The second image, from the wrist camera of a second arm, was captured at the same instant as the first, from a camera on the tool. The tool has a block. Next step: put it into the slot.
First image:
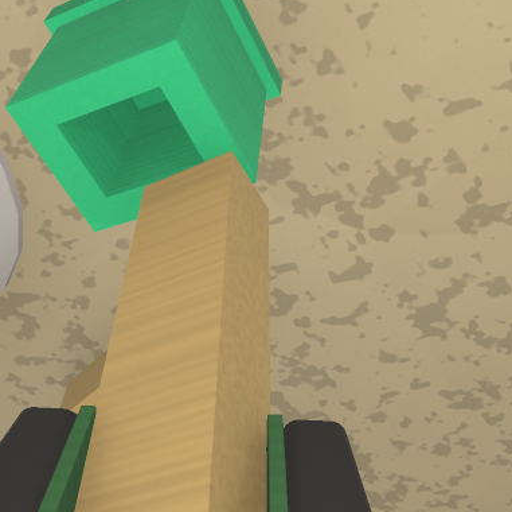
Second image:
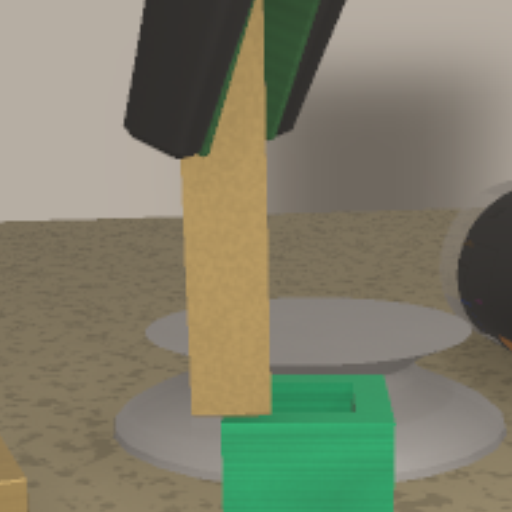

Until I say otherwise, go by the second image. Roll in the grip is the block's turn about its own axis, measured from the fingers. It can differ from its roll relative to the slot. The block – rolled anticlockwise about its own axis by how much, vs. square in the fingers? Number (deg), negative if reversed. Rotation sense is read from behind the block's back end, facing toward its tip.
28
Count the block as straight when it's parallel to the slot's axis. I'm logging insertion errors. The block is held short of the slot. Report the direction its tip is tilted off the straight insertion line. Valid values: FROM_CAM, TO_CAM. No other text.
FROM_CAM
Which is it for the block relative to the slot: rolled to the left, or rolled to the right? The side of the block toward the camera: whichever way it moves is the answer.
right
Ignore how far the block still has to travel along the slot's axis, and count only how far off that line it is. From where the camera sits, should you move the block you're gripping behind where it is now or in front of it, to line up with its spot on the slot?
Behind
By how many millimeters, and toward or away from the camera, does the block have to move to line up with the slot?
6.7 mm away from the camera.
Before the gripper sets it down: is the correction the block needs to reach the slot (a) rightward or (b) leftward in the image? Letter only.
a
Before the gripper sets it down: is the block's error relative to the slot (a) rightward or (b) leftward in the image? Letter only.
b
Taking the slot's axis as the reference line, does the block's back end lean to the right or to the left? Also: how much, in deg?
0°
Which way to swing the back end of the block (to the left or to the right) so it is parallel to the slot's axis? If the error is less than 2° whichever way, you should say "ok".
ok
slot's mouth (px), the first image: (131, 145)
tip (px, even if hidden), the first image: (206, 196)
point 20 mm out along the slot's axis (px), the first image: (99, 234)
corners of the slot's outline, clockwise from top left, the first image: (56, 125), (159, 86), (206, 165), (106, 197)
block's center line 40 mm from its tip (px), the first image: (182, 423)
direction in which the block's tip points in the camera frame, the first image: [0.07, -0.52, 0.85]
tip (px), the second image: (232, 400)
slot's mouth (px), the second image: (308, 397)
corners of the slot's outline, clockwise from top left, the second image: (264, 383), (352, 383), (356, 412), (259, 412)
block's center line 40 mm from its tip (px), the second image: (224, 149)
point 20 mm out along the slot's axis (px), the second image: (307, 278)
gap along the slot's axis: 0.0015 m
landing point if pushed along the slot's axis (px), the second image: (232, 409)
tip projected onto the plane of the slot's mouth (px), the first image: (208, 190)
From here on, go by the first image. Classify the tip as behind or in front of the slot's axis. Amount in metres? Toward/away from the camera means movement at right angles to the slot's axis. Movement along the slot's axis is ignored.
behind, 0.0046 m
